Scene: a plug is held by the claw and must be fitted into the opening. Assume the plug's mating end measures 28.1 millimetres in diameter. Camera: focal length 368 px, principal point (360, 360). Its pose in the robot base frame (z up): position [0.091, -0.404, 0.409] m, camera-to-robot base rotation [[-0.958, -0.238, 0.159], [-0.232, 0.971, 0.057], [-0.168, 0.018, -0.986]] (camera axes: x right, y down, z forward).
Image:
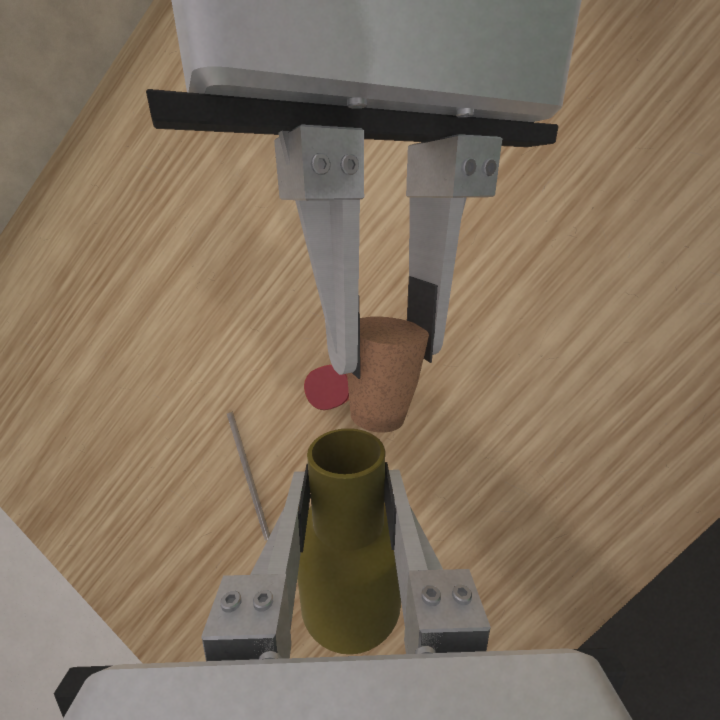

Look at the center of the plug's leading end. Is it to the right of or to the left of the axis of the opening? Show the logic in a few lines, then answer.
Leading end at (377, 416), opening at (346, 450)
Gap along the axis ≈ 13.5 mm
Pushed straight in, it lands at (377, 442)
Its miss has a component of 30.8 px to the right
Scale that way ≈ 2.35 px/mm
Offset = 30.8 / 2.35 = 13.1 mm
Final answer: right

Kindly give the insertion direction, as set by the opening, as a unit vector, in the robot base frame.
[-0.16, 0.91, -0.39]

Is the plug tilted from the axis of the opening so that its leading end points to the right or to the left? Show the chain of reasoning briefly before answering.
Leading end at (377, 416)
30 mm back along its center line: (385, 350)
If it were straight, that would be at (378, 349)
The difference has a component of 7.9 px to the right
At about 2.62 px/mm, that's 7.9 / 2.62 = 3.0 mm
Its rear end leans asin(3.0 / 30) = 6° that way, so its leading end points to the left
Final answer: left

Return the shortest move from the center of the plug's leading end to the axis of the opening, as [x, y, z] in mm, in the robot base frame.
[11.3, 4.9, 6.7]

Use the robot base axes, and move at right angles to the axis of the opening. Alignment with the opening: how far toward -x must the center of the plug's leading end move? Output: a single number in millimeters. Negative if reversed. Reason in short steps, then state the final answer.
Move to the right ≈ -13.1 mm, along [-0.96, -0.24, -0.17]
Move away from the viewer ≈ -5.0 mm, along [0.24, -0.35, -0.91]
x: -13.1 × -0.96 + -5.0 × 0.24 = 11.4 mm
Final answer: -11.4

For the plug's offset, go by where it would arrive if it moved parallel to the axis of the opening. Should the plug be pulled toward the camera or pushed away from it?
pulled
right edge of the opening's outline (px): (380, 450)
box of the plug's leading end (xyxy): [350, 402, 404, 432]
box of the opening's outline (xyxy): [312, 430, 380, 474]
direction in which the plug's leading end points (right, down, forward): [-0.09, 0.90, 0.42]
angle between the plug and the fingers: 6 degrees
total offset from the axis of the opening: 14.0 mm
